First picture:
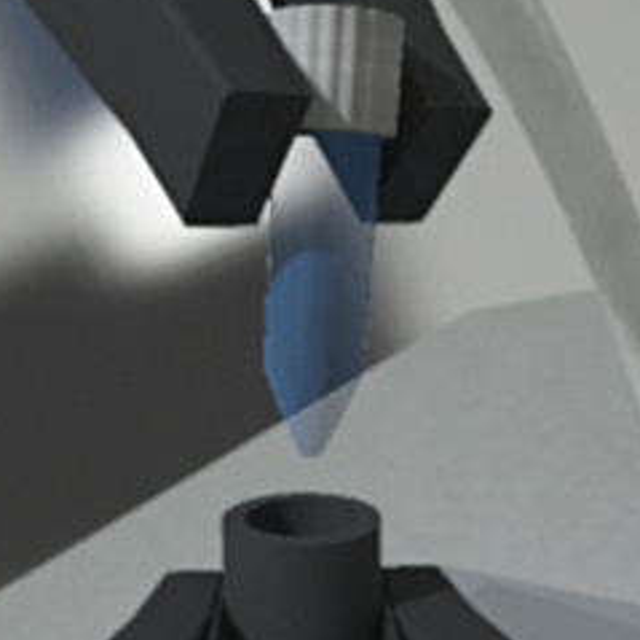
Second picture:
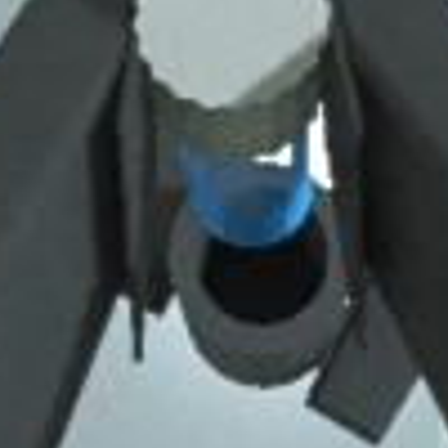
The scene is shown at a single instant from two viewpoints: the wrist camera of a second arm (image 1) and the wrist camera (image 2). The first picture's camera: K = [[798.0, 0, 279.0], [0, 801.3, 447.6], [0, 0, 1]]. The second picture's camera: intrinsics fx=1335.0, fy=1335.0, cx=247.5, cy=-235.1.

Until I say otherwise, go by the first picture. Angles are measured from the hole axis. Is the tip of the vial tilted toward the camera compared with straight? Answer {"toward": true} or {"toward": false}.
{"toward": false}
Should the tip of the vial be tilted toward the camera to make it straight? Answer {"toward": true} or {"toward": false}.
{"toward": true}
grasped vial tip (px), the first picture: [310, 453]
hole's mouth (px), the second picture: [261, 254]
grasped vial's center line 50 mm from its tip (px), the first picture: [331, 42]
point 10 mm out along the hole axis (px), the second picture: [261, 234]
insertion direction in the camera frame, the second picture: [0.02, 0.53, 0.85]
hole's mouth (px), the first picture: [301, 516]
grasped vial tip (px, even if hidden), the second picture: [256, 220]
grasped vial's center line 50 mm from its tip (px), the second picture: [233, 28]
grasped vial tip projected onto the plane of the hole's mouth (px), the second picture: [257, 239]
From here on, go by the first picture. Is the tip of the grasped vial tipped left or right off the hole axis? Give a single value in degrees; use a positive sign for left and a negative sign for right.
+3.6
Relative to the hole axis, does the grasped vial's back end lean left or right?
right
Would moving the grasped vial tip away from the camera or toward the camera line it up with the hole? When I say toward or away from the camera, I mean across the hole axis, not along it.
away
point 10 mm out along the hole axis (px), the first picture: [299, 446]
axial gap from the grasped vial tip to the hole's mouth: 9.3 mm
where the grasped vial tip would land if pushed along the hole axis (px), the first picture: [311, 519]
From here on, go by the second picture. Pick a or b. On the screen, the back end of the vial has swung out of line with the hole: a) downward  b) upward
b
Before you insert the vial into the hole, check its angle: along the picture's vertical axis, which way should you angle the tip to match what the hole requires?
Up
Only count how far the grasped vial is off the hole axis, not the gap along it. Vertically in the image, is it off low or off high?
High
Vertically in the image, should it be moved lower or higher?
Lower
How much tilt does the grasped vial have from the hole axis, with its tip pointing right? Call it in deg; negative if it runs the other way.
+1.5
